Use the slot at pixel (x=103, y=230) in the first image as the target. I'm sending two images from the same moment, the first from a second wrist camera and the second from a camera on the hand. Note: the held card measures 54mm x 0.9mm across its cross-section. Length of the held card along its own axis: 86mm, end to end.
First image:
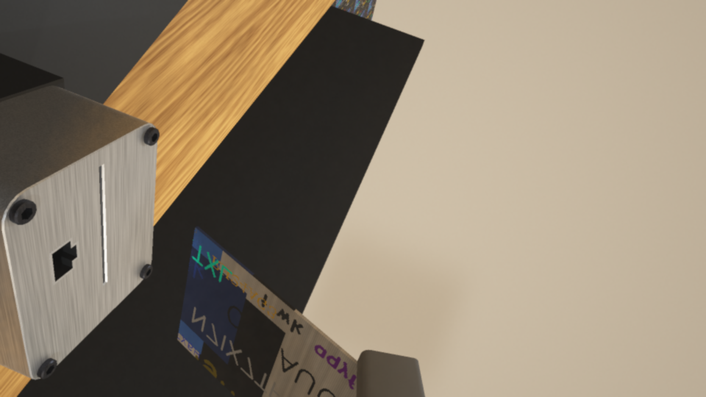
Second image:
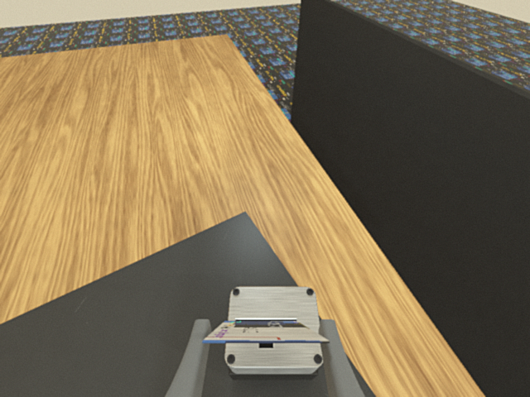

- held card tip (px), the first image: [186, 288]
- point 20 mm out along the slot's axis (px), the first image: [154, 251]
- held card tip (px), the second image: [261, 321]
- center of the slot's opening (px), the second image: [266, 319]
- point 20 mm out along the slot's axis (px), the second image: [266, 312]
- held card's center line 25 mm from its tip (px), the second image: [262, 325]
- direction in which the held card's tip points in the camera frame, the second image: [-0.04, 0.36, 0.93]
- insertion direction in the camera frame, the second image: [0.00, 0.66, 0.75]
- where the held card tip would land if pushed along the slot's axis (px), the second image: [262, 335]
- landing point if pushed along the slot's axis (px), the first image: [76, 242]

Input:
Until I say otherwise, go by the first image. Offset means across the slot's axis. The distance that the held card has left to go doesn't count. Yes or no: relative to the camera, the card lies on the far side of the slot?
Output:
No

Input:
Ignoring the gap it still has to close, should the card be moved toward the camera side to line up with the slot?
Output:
No

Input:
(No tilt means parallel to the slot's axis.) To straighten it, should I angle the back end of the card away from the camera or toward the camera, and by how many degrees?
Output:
Away from the camera, 12 degrees

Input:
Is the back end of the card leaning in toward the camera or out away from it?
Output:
toward

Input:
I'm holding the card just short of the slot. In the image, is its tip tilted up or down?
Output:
Up

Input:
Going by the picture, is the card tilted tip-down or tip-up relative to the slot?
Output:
tip-up

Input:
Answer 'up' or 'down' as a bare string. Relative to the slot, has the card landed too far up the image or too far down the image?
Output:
down

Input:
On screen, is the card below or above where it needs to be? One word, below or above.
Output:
below
